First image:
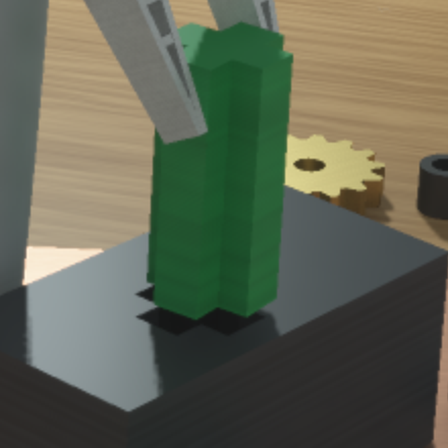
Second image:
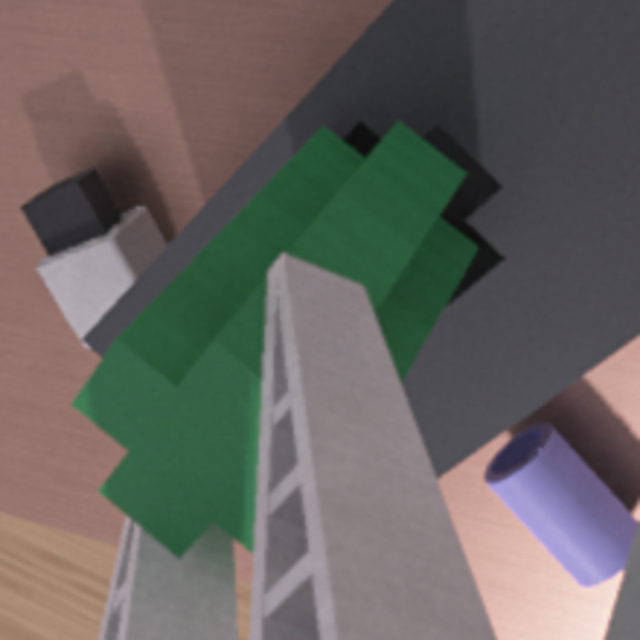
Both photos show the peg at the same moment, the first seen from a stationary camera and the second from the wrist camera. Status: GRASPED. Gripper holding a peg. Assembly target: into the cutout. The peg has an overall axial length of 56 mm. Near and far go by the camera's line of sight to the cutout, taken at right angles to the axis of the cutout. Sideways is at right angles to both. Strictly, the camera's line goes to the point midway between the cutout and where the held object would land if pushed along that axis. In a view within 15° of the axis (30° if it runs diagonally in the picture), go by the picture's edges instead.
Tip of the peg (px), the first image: [211, 290]
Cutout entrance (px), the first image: [199, 305]
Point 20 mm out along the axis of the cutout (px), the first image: [204, 220]
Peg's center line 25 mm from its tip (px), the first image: [218, 182]
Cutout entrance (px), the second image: [404, 215]
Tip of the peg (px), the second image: [377, 214]
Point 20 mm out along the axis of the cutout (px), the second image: [356, 283]
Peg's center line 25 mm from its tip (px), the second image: [310, 303]
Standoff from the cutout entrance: 5 mm
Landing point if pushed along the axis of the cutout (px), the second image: [388, 199]
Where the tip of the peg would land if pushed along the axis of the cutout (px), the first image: [210, 310]
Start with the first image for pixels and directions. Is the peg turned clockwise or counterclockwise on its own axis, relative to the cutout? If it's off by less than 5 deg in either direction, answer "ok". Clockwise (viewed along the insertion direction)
Counterclockwise
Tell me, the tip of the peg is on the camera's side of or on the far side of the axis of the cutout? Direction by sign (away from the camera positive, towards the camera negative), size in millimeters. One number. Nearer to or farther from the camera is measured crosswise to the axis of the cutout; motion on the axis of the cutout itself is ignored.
-2
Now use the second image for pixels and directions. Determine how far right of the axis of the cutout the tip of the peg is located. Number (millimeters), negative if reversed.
-3
